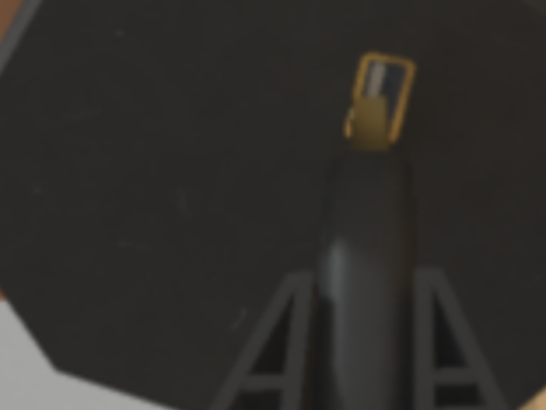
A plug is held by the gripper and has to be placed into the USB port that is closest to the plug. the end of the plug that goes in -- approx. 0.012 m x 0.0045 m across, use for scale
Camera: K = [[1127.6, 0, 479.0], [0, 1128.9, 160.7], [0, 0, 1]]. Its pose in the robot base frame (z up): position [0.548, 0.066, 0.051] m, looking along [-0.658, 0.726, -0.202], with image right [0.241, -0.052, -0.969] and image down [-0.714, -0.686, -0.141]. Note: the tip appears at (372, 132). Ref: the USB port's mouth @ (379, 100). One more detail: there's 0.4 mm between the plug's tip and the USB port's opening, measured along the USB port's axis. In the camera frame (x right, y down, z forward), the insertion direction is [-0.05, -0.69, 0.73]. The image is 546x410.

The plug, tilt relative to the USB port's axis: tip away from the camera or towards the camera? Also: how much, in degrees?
away, 2°
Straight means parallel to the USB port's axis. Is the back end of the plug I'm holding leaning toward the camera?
Yes.
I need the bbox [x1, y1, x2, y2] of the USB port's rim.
[351, 58, 408, 139]
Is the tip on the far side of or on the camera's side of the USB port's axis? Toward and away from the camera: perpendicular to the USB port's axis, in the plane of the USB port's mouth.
far side
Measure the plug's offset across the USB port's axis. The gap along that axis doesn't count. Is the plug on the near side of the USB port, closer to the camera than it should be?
No
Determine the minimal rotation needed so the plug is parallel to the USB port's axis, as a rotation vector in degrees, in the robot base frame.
[0, 0, -2]
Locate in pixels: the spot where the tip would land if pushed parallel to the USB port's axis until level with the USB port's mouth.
(372, 130)
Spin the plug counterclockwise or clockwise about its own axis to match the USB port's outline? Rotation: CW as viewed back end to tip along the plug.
clockwise
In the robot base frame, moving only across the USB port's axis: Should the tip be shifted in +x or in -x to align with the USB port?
+x
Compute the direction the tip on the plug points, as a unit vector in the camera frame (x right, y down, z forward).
[-0.06, -0.66, 0.75]
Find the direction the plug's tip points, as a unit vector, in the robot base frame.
[-0.04, 1.00, 0.00]
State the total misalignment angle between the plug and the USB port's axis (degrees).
2°
